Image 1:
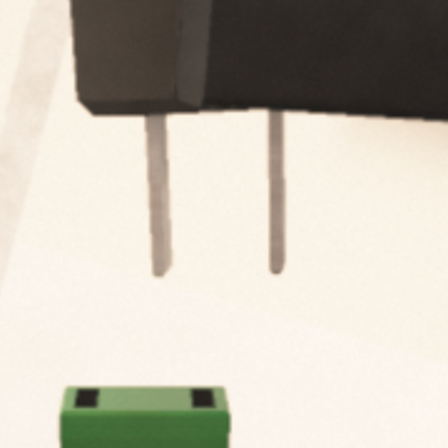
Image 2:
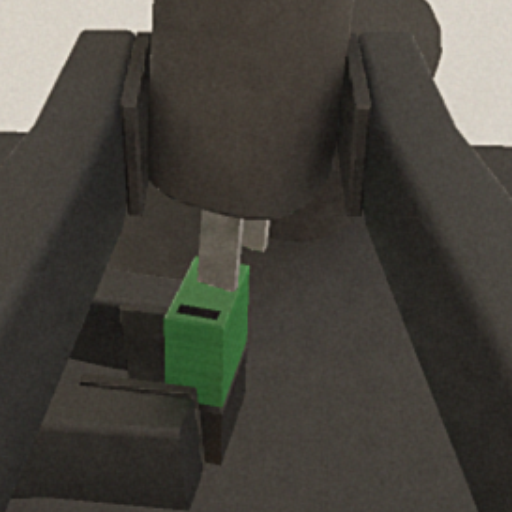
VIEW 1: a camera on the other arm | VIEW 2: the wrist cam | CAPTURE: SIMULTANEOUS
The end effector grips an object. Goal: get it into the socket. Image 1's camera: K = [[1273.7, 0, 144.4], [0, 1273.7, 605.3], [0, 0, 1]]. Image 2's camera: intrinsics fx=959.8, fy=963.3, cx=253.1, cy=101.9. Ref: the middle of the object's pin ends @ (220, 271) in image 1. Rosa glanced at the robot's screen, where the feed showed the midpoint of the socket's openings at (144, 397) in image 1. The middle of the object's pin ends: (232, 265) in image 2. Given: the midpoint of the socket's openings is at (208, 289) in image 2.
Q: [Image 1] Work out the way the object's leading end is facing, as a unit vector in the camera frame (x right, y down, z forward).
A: [0.05, 0.92, 0.40]
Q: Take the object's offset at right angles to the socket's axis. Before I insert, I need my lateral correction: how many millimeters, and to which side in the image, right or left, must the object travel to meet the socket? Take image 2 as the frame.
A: 4 mm, left
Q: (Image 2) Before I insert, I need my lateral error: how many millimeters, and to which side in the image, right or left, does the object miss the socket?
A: 4 mm, right
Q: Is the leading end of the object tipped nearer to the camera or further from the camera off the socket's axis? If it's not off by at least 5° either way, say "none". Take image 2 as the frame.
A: none
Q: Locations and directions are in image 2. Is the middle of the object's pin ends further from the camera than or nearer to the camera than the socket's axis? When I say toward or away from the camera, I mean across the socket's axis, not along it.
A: nearer
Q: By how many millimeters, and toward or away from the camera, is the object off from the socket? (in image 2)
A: 10 mm toward the camera.
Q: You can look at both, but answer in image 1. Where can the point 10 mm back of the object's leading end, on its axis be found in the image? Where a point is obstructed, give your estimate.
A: (217, 176)
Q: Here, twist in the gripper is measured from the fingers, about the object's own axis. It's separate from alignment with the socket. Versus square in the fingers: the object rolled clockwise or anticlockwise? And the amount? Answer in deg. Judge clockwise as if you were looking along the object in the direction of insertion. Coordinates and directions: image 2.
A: 21.9° clockwise
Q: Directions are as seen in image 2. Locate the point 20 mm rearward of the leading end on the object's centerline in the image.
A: (241, 156)
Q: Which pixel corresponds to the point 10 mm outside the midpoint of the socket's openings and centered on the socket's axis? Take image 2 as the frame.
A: (208, 242)
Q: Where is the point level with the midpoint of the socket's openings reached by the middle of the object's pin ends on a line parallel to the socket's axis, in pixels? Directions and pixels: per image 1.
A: (217, 381)
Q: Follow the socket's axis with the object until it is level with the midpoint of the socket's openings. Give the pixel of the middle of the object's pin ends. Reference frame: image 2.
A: (231, 325)
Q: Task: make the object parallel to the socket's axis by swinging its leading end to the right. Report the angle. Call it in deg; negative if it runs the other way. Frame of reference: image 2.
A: 2.9
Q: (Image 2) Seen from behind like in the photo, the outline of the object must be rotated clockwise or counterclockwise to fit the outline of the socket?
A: counterclockwise
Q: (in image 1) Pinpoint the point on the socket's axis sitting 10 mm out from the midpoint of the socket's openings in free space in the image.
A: (144, 306)
